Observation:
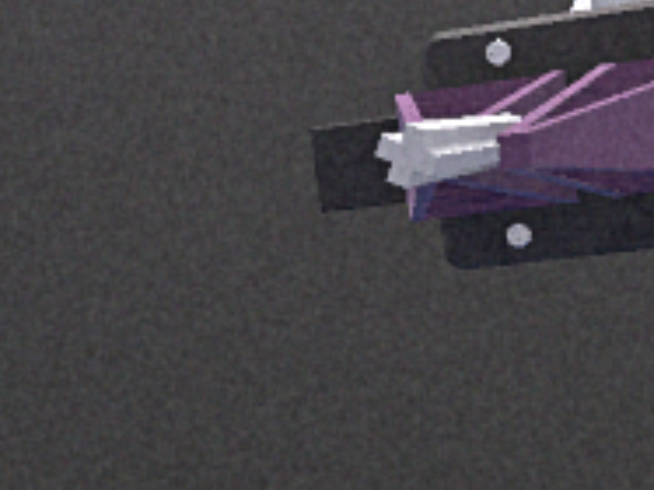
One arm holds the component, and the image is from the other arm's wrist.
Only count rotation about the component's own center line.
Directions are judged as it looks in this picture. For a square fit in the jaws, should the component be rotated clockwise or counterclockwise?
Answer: counterclockwise
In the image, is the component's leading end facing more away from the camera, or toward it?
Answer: toward
